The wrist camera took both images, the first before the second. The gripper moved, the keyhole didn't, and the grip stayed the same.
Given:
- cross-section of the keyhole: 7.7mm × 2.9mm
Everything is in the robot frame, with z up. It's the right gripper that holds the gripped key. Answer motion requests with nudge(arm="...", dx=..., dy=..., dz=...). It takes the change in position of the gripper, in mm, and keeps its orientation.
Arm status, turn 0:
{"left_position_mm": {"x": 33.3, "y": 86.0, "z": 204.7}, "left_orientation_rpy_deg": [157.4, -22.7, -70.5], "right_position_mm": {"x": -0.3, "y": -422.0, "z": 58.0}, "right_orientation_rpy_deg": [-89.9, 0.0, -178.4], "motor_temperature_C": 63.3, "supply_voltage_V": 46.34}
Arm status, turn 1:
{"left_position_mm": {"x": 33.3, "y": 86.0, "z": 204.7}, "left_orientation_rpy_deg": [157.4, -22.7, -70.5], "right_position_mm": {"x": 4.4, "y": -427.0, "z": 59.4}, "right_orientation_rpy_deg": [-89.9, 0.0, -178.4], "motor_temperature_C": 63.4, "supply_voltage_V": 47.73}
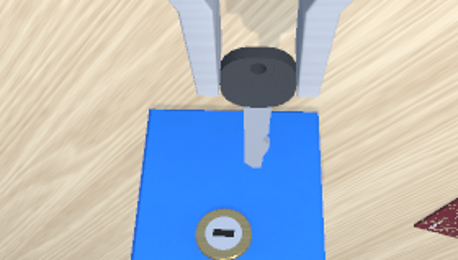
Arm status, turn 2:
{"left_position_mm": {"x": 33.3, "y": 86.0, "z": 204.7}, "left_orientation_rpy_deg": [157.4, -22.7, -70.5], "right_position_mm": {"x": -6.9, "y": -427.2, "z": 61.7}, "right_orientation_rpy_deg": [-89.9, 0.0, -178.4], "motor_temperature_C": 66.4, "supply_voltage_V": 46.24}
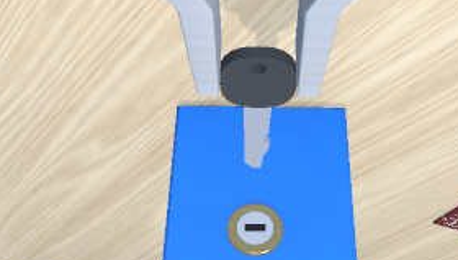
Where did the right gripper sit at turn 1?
{"x": 4.4, "y": -427.0, "z": 59.4}

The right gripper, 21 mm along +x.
nudge(arm="right", dx=21.0, dy=0.0, dz=0.0)

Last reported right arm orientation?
[-89.9, 0.0, -178.4]
